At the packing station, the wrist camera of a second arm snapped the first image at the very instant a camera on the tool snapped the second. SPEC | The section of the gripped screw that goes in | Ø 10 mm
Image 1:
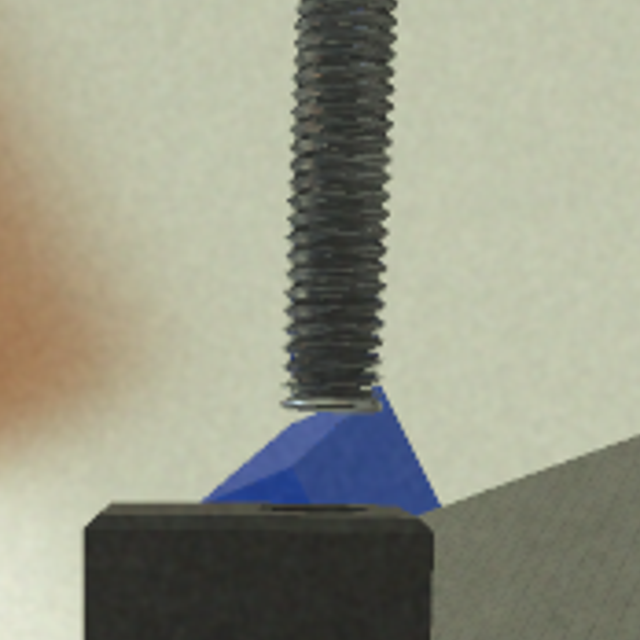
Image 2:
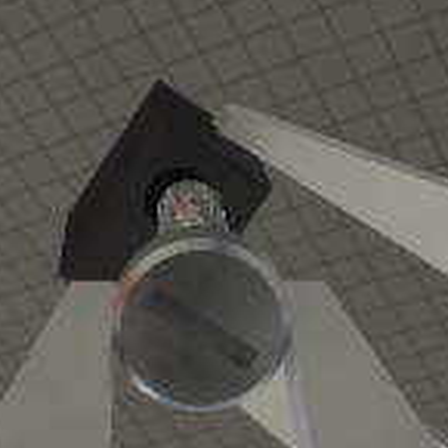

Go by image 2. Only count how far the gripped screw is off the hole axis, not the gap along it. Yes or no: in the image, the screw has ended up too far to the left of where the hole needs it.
No
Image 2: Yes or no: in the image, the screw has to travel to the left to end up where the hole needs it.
Yes
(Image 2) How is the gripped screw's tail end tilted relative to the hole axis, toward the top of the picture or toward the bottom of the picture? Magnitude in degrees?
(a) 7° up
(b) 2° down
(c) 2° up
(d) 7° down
c
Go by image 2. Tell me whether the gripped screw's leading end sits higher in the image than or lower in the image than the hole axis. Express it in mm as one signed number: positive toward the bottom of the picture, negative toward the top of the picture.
-1
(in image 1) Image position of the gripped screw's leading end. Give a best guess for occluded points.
[331, 410]
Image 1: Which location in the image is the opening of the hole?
[314, 508]
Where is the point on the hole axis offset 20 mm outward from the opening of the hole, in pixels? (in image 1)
[319, 299]
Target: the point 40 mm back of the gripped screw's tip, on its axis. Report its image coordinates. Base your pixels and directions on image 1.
[346, 6]
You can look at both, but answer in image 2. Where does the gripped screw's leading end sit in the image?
[190, 211]
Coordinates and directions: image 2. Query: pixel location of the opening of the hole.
[178, 200]
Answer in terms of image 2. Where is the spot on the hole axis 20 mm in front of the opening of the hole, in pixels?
[184, 233]
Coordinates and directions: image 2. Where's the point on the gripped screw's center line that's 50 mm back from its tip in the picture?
[198, 302]
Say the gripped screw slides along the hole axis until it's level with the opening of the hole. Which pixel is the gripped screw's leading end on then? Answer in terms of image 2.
[187, 196]
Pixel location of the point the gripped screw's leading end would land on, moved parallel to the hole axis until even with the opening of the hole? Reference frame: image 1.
[328, 509]
